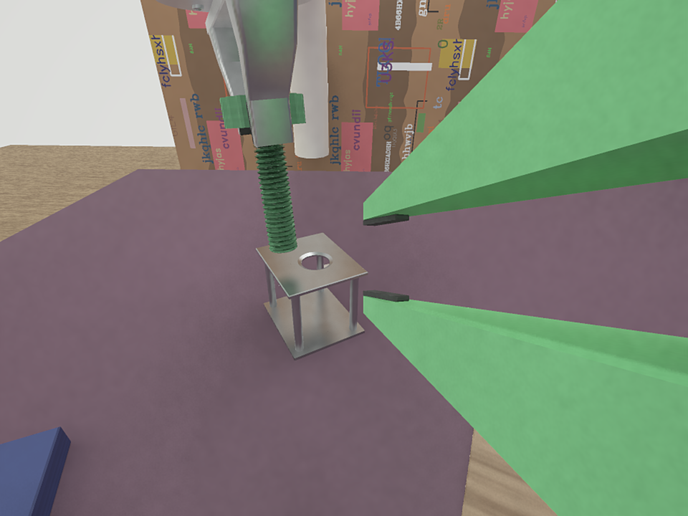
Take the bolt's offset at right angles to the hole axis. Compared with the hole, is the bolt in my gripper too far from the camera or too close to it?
It's too close to the camera.
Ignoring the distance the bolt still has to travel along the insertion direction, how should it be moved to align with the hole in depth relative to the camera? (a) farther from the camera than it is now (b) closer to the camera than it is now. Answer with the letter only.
a
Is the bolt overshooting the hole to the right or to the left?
left
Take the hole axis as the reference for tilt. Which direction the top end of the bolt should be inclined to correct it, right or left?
It should be inclined to the right.
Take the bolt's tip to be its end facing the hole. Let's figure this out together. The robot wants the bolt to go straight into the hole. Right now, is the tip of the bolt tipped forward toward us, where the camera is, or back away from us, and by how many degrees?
Forward toward us, 8 degrees.
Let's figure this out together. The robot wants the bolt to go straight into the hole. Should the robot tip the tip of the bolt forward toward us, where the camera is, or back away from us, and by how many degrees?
Back away from us, 8 degrees.
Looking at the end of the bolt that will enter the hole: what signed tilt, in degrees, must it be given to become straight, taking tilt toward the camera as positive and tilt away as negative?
-8°
